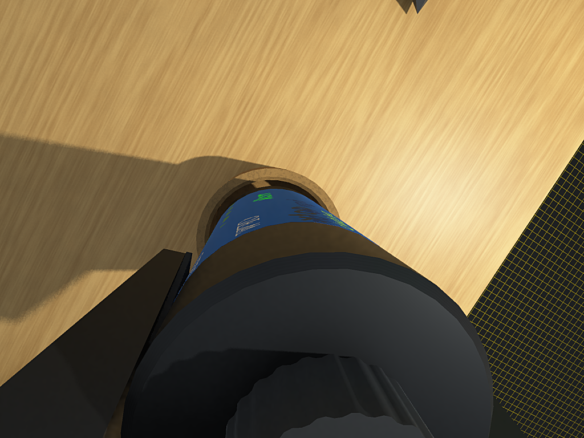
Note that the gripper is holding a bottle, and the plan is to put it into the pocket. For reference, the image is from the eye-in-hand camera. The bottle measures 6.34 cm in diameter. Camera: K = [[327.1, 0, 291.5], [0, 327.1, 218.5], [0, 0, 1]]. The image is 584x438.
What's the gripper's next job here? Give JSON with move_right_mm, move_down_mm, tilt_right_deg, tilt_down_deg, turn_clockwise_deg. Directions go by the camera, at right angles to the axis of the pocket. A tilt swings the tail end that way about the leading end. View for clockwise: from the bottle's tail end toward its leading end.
{"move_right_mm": -0.3, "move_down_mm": 1.3, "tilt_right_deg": 0, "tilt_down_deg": 0, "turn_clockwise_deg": 0}
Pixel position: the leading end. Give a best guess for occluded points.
(272, 242)
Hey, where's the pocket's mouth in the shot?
(271, 242)
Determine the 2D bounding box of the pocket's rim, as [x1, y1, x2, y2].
[208, 180, 332, 300]
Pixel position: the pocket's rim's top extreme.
(270, 180)
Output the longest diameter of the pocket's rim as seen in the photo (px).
124
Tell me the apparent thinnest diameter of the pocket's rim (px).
120
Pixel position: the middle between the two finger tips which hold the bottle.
(292, 295)
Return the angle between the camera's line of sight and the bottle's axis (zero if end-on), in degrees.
15
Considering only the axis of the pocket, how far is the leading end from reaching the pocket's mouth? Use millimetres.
Can't tell exactly when looking along the axis: roughly 0 to 17 mm. A side view would settle it.
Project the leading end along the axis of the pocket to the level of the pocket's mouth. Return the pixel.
(272, 240)
